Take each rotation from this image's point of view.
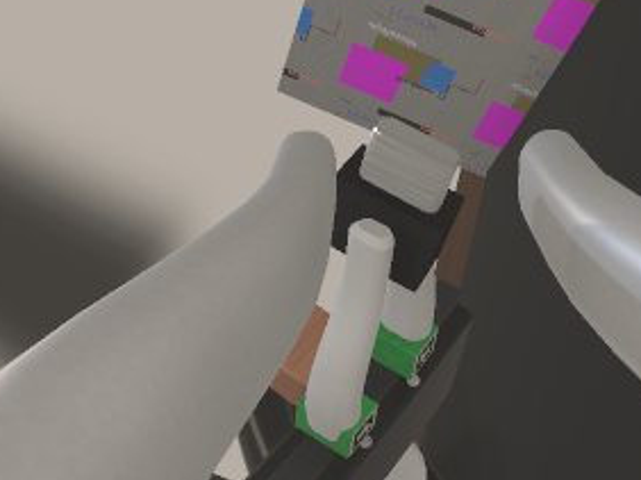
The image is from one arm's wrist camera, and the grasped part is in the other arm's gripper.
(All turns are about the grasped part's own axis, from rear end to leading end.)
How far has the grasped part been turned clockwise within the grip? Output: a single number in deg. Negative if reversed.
-6
